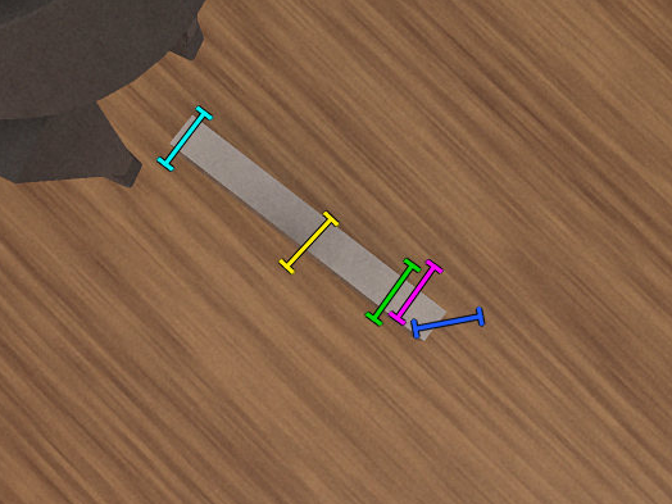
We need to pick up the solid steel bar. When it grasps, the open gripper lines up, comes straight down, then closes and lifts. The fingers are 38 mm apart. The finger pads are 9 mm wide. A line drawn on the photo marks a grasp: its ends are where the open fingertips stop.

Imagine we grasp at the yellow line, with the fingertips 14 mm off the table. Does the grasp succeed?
Yes
